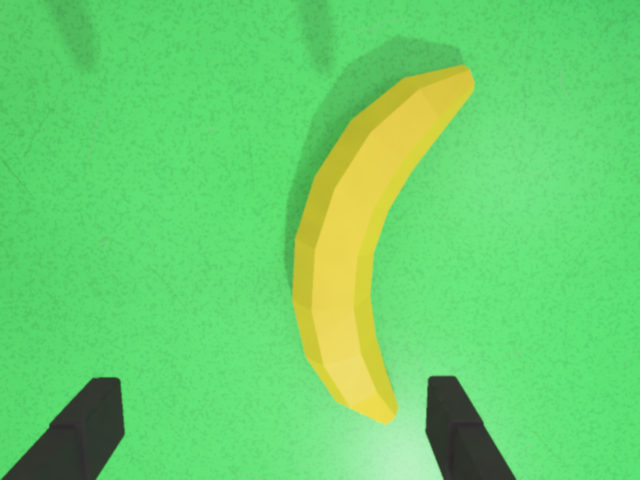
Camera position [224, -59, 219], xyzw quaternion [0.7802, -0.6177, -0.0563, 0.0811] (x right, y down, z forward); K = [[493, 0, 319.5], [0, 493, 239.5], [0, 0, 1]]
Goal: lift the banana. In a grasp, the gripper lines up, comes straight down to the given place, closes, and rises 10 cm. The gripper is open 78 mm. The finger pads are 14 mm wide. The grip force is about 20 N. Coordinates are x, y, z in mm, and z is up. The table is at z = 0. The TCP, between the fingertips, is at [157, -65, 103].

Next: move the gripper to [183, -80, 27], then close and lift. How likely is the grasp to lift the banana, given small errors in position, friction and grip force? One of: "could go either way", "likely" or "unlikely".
could go either way

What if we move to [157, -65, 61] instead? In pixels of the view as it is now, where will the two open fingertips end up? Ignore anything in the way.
[169, 342] and [398, 341]

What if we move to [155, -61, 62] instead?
[158, 344] and [387, 343]

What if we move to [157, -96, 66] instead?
[258, 367] and [490, 366]

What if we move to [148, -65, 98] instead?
[125, 426] and [413, 424]
